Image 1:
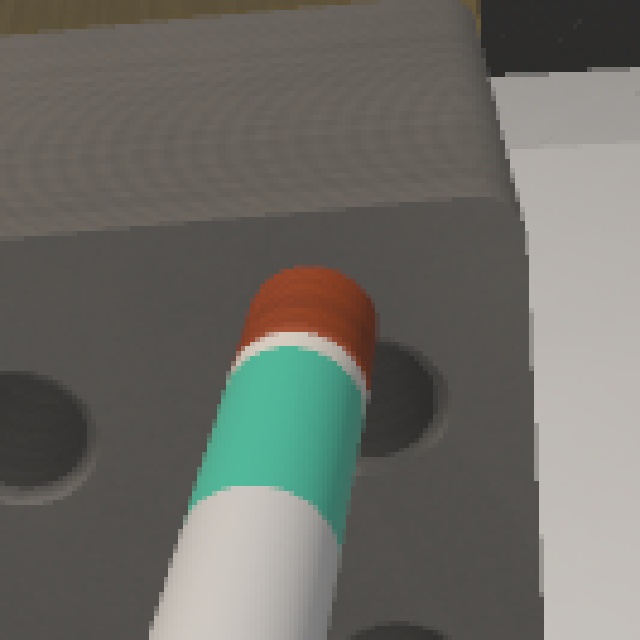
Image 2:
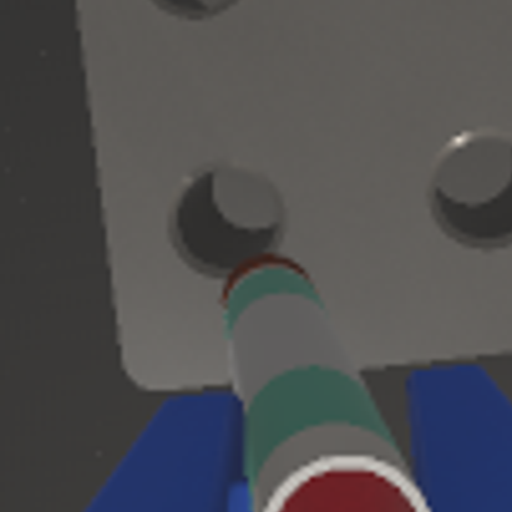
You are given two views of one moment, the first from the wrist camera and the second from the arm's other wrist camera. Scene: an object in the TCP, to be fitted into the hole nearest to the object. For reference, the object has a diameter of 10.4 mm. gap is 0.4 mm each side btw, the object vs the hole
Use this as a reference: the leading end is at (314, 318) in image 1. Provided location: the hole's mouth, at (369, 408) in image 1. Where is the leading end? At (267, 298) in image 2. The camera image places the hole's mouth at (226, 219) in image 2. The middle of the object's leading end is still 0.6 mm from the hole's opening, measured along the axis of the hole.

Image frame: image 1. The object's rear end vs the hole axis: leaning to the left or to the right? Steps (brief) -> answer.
Leading end at (314, 318)
30 mm back along its center line: (262, 541)
If it were straight, that would be at (315, 542)
The difference has a component of 53.4 px to the left
At about 15.35 px/mm, that's 53.4 / 15.35 = 3.5 mm
Its rear end leans asin(3.5 / 30) = 7° that way, so its leading end points to the right
Answer: left

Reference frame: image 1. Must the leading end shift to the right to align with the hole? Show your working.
Leading end at (314, 318), hole at (369, 408)
Gap along the axis ≈ 0.6 mm
Pushed straight in, it lands at (314, 314)
Its miss has a component of 51.8 px to the left
Scale that way ≈ 12.24 px/mm
Offset = 51.8 / 12.24 = 4.2 mm
Answer: yes

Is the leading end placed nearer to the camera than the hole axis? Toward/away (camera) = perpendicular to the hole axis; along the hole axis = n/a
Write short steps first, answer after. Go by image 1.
Leading end at (314, 318), hole at (369, 408)
Gap along the axis ≈ 0.6 mm
Pushed straight in, it lands at (314, 314)
Its miss has a component of 95.5 px nearer to the camera
Scale that way ≈ 10.54 px/mm
Offset = 95.5 / 10.54 = 9.1 mm
Answer: yes
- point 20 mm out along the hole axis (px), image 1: (377, 554)
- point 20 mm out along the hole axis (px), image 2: (208, 240)
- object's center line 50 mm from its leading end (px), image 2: (295, 385)
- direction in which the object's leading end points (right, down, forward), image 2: [-0.08, -0.07, 0.99]
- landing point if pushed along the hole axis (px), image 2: (268, 298)

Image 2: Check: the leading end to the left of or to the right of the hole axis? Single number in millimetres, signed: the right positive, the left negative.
4.7

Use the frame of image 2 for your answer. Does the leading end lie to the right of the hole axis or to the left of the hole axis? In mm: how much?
right, 4.7 mm
